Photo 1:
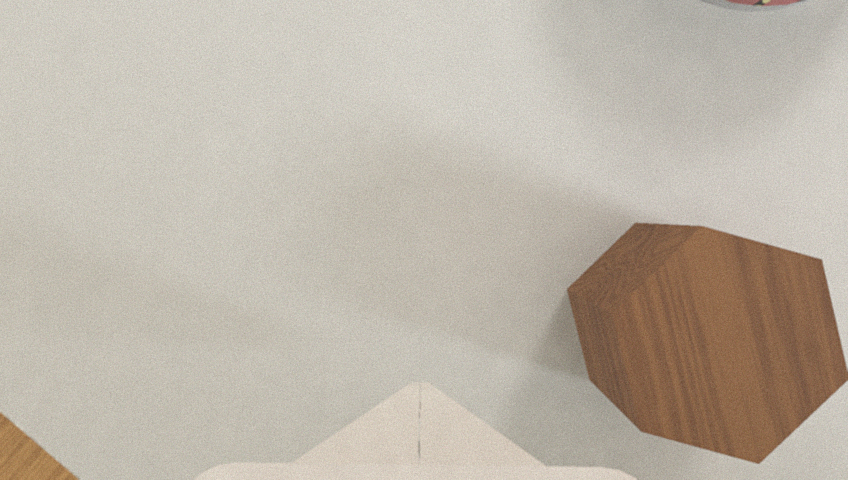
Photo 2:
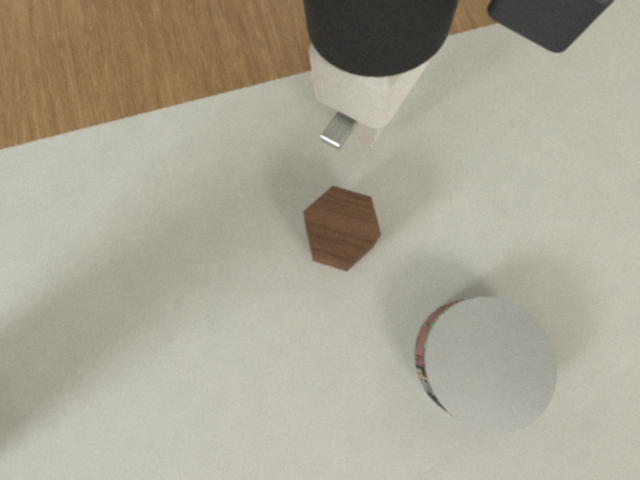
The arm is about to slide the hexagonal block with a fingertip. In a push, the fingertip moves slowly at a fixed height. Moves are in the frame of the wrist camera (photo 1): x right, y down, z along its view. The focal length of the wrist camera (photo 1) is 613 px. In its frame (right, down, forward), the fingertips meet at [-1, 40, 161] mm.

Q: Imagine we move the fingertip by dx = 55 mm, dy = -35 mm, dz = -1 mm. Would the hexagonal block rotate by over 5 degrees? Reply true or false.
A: true

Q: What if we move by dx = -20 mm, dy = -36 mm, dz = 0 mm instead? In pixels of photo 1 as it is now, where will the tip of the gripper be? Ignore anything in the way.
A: [345, 255]

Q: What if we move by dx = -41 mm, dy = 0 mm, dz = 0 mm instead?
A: [262, 393]
